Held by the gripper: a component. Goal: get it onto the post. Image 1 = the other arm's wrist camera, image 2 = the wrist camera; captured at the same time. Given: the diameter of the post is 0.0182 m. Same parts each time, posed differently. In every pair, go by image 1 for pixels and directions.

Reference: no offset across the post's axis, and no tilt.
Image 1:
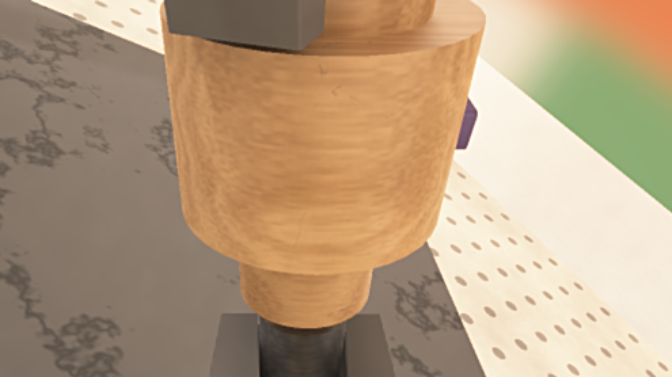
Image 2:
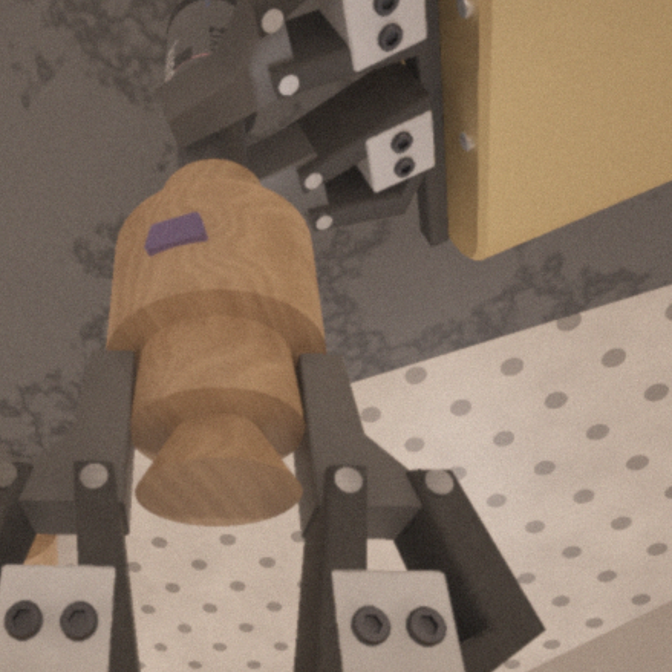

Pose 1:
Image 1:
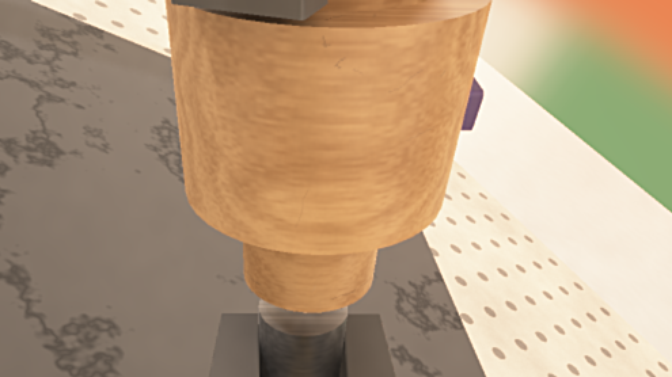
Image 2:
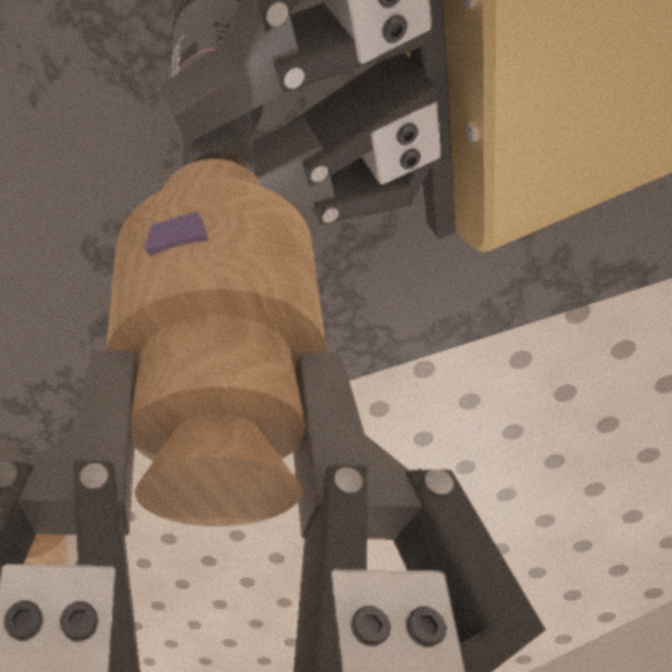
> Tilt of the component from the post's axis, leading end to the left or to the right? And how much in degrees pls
0 degrees
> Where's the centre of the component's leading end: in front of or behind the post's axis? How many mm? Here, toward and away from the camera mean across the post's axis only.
behind, 2 mm
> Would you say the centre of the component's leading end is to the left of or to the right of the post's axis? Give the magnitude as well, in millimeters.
right, 1 mm
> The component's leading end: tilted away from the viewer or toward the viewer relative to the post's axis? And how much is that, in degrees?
0 degrees
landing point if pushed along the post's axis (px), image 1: [306, 301]

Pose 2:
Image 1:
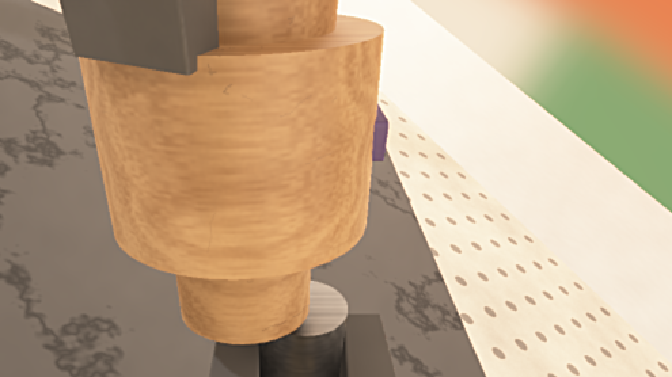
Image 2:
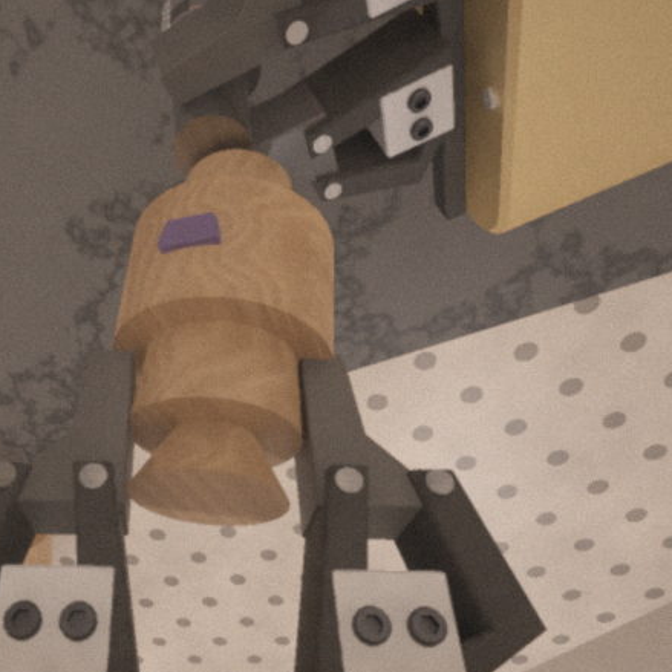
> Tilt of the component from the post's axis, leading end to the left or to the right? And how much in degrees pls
right, 1 degree
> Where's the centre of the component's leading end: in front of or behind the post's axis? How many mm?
in front, 3 mm
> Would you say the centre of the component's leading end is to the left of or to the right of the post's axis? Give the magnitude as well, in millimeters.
left, 12 mm
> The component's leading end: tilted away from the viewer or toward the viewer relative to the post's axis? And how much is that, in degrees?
toward, 7 degrees
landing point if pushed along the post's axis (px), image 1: [245, 314]

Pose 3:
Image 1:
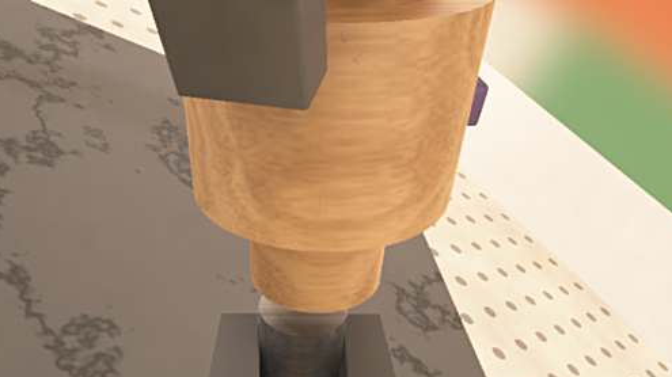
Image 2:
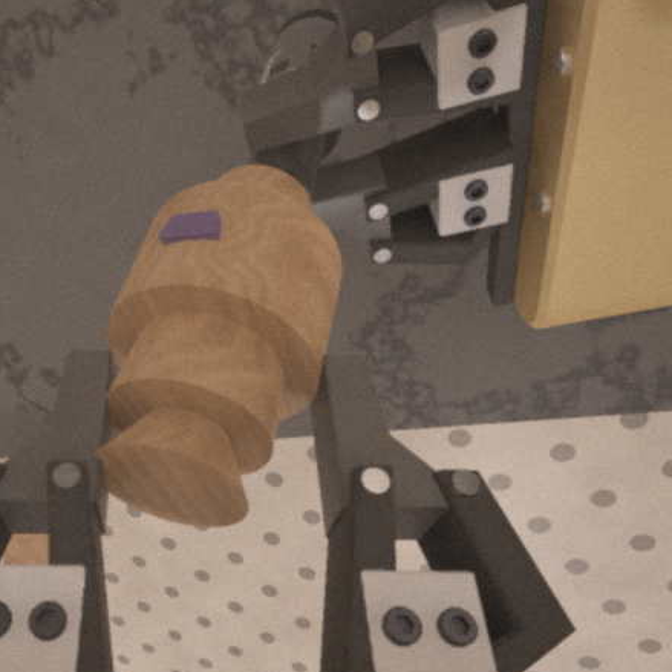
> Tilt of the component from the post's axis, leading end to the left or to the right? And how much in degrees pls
right, 1 degree
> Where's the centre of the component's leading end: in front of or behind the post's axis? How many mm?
behind, 2 mm
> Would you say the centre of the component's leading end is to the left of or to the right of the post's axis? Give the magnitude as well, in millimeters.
right, 2 mm
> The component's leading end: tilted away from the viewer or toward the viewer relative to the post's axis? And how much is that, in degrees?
toward, 2 degrees
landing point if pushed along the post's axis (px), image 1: [313, 301]

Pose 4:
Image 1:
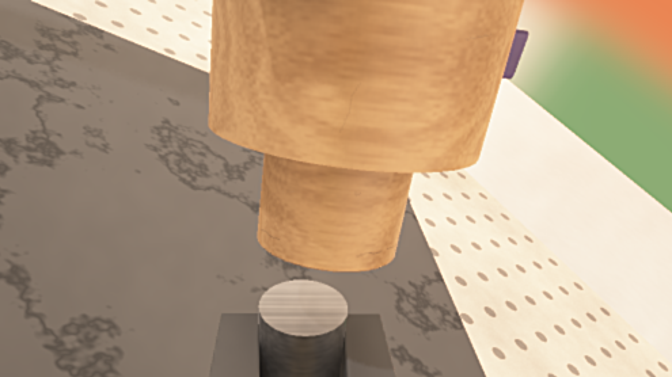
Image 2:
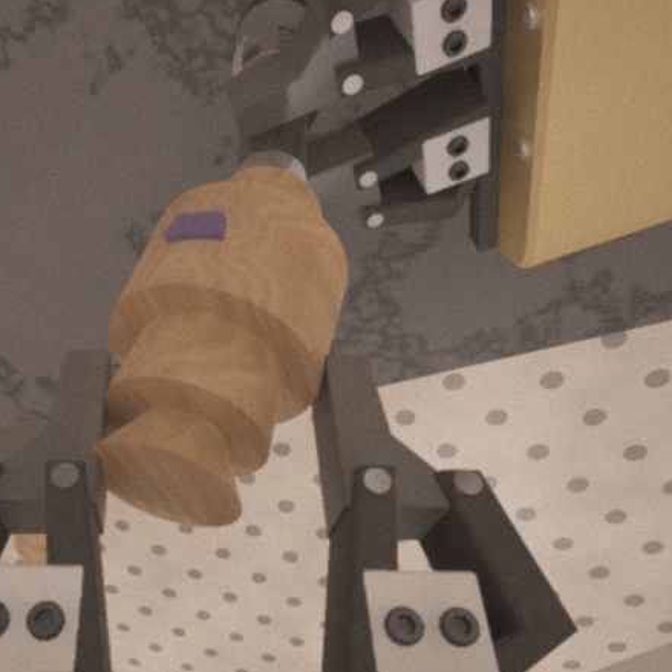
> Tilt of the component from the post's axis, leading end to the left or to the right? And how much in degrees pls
left, 4 degrees
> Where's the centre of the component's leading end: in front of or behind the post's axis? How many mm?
in front, 1 mm
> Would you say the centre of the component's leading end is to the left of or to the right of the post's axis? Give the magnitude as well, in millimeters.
right, 3 mm
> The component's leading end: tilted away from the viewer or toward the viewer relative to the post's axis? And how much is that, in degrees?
toward, 12 degrees
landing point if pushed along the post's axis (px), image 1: [320, 310]
